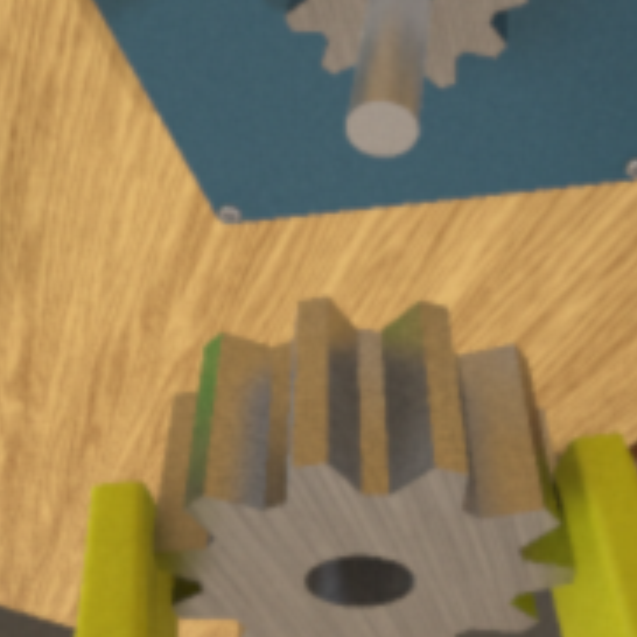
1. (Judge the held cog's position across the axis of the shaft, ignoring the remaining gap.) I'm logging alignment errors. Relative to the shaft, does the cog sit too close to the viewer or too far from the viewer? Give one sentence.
It sits too close to the viewer.

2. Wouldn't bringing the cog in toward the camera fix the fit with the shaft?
No

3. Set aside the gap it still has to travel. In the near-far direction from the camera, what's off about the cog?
It's too near the camera.

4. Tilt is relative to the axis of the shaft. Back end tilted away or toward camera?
toward

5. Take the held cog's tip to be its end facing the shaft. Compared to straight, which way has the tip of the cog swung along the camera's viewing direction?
Away from the camera

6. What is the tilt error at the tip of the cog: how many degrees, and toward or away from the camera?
10° away from the camera

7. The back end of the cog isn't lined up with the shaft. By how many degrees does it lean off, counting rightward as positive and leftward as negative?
+7°

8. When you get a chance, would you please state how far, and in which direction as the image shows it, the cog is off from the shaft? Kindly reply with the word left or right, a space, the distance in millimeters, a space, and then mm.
right 2.0 mm

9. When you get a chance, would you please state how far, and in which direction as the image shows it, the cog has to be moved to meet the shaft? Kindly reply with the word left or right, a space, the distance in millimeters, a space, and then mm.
left 2.0 mm

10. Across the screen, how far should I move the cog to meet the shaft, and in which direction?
2.0 mm to the left
